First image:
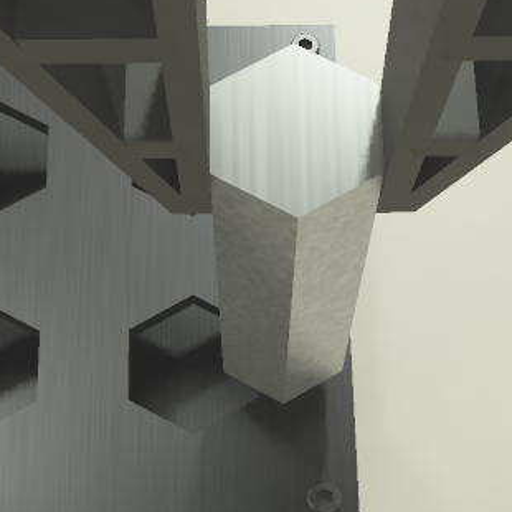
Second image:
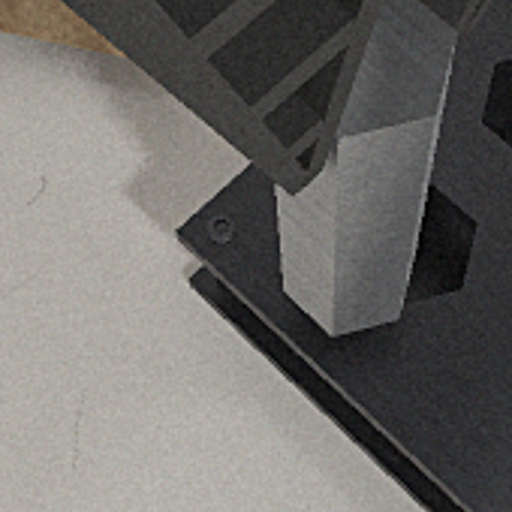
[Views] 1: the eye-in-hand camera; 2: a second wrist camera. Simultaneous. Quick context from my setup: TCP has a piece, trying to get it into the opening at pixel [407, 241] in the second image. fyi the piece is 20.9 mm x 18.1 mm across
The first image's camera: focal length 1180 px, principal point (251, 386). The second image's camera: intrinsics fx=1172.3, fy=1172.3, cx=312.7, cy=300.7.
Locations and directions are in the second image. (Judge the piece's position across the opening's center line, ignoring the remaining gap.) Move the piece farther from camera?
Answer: Yes
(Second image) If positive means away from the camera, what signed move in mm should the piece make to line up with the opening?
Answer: +11.4 mm
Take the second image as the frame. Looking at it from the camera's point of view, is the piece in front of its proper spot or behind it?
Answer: front
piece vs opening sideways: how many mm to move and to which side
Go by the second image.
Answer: 8.4 mm, right
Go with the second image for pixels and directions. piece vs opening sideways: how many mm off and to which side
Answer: 8.4 mm, left
